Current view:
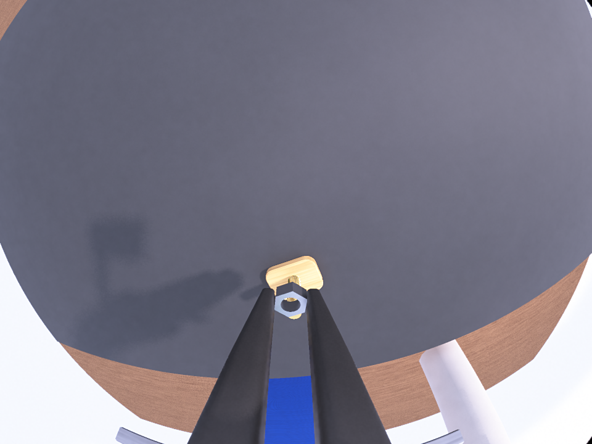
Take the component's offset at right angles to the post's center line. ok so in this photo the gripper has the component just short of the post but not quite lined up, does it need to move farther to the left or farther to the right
farther to the right

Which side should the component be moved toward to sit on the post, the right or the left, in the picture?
right

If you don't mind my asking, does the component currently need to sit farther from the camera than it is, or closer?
farther
